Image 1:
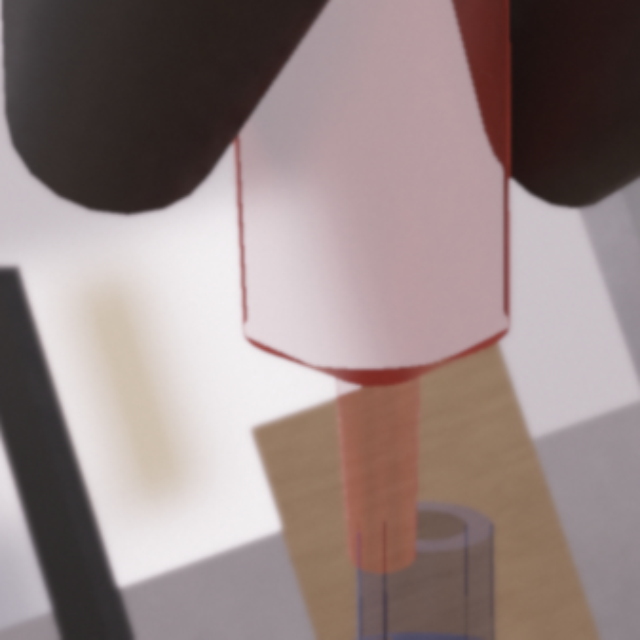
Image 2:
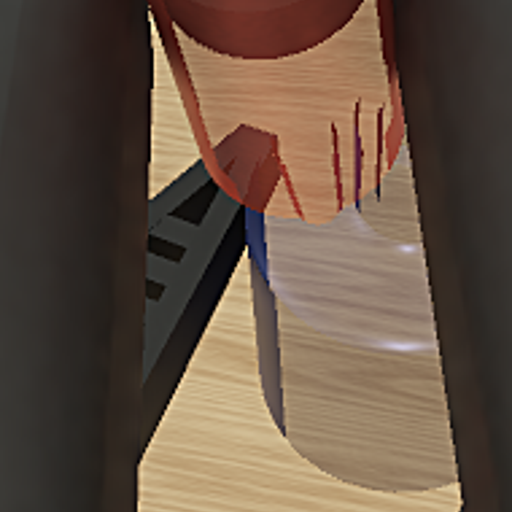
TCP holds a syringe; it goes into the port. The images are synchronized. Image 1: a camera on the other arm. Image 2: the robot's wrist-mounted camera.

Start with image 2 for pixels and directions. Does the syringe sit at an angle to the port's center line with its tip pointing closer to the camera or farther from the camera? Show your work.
Tip at [318, 201]
20 mm back along its center line: [293, 90]
If it were straight, that would be at [314, 60]
The difference has a component of 28.9 px closer to the camera
At about 11.14 px/mm, that's 28.9 / 11.14 = 2.6 mm
Its rear end leans asin(2.6 / 20) = 7° that way, so its tip points farther from the camera
Answer: Farther
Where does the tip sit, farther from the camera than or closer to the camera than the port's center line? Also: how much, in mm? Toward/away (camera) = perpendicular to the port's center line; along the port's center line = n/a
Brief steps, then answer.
Image 2: tip at [318, 201], port at [414, 116]
Image 1: tip at [382, 554], port at [425, 524]
Let g be the gap along the axis, d the offset away from image 2's camera, and s the offset to the right in image 2
s ≈ -8.1 mm
In image 2 it looks -7.5 mm out along the axis: 0.56 g + 0.83 d + 0.04 s = -7.5
In image 1 it looks -1.8 mm out along the axis: 0.94 g + 0.31 d + 0.15 s = -1.8
Solving: g = 2.9 mm, d = -10.6 mm
Answer: 10.6 mm closer
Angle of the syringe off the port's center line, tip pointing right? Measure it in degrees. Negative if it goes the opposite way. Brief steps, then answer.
Tip at [318, 201]
20 mm back along its center line: [293, 90]
If it were straight, that would be at [314, 60]
The difference has a component of 20.4 px left
At about 13.54 px/mm, that's 20.4 / 13.54 = 1.5 mm
Its rear end leans asin(1.5 / 20) = 4° that way, so its tip points right
Answer: 4
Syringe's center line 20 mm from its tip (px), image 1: [374, 238]
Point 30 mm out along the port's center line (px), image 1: [422, 133]
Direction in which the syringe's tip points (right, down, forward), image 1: [0.03, 0.99, 0.13]
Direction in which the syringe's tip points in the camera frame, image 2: [0.06, 0.35, 0.94]
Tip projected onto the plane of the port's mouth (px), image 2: [318, 219]
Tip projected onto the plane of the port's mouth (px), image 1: [382, 601]
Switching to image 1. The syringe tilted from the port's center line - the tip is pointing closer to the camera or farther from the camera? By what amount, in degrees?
9 degrees farther
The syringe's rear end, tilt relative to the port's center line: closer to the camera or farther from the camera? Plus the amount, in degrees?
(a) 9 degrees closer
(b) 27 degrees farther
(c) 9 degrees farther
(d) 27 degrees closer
a
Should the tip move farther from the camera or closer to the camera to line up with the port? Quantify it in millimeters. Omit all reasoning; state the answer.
13.1 mm farther
